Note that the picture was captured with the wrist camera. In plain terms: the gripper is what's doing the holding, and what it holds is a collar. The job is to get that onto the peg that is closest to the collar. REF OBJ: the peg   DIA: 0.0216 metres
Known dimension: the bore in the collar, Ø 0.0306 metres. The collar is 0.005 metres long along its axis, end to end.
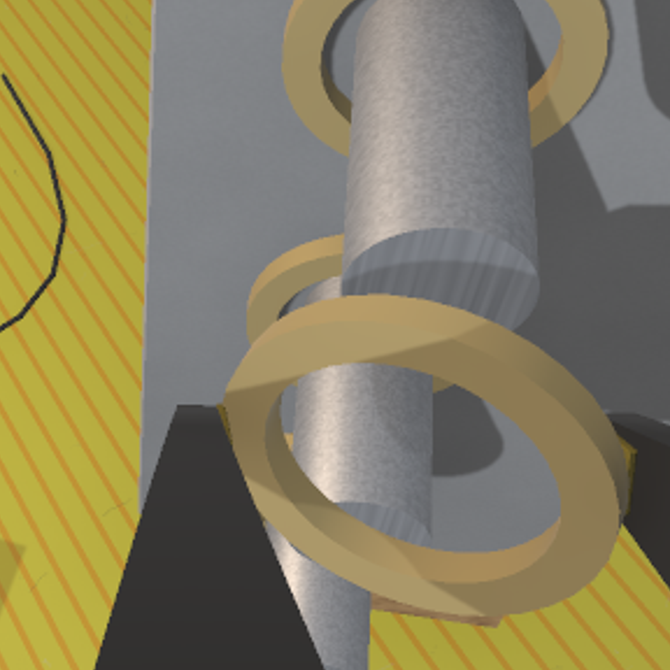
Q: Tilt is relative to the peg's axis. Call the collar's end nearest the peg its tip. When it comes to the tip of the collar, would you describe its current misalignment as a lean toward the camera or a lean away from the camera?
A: Away
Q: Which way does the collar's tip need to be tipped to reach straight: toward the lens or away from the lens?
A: Toward the lens, by 12°.
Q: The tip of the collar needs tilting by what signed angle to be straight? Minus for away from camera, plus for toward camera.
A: +12°
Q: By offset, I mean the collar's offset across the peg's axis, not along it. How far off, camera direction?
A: 0.9 mm too far from the camera.
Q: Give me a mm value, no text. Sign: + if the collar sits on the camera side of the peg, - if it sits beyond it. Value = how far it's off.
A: -0.9
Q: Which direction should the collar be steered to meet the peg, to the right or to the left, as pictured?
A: It should be steered to the right.
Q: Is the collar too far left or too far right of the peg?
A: left
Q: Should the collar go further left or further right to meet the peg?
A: right
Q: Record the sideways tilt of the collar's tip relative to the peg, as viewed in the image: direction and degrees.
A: Right, 17°
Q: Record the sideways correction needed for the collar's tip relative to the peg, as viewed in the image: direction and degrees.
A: Left, 17°
